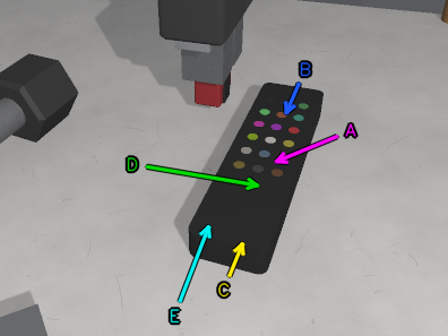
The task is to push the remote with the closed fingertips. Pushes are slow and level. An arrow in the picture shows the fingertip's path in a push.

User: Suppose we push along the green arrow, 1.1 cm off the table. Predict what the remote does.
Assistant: It slides, and turns counterclockwise by about 20° (seen from above).

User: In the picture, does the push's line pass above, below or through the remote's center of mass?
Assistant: Below it

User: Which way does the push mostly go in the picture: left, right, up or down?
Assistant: right
